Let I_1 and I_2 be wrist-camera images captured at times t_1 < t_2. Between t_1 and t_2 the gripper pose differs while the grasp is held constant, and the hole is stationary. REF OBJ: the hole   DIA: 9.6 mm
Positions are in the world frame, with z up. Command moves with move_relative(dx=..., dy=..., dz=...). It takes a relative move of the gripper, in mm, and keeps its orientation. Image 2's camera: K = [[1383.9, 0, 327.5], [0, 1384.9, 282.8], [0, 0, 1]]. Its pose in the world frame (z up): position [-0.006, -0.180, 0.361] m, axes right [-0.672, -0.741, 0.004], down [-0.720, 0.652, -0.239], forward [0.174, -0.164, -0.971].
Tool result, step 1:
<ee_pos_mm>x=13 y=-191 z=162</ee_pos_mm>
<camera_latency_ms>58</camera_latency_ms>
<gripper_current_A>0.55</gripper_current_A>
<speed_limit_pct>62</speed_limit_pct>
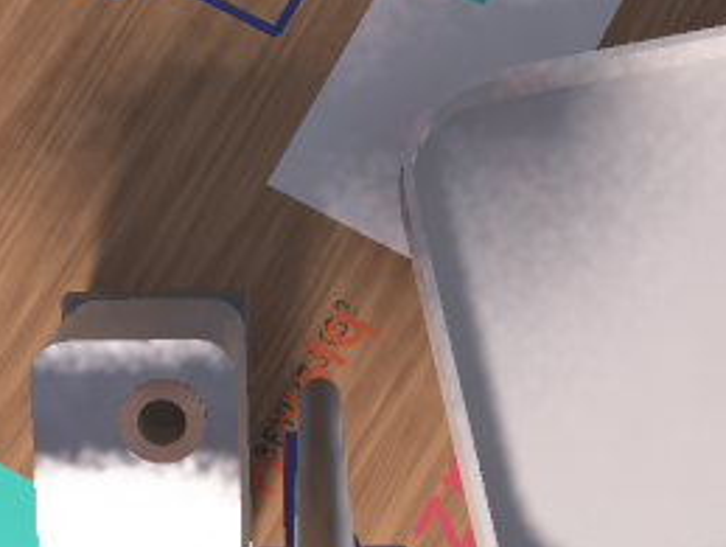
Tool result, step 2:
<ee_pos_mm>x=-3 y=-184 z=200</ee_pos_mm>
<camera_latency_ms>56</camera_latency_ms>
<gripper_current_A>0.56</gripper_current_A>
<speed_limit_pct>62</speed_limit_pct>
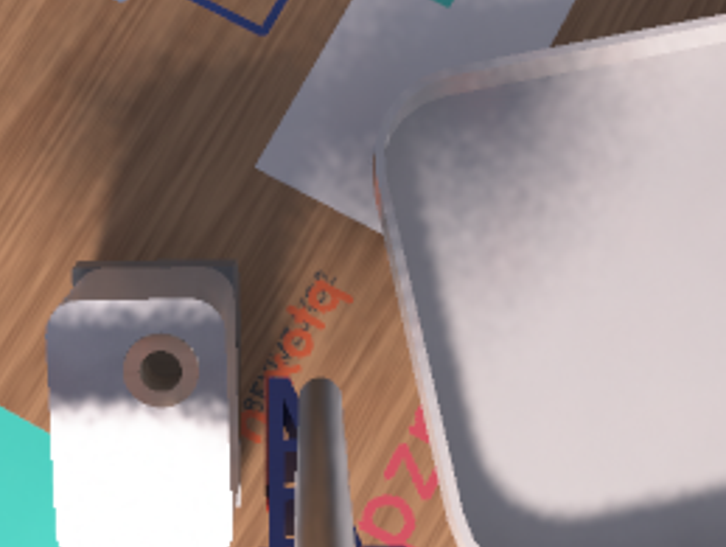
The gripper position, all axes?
x=-3 y=-184 z=200
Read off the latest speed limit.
62%
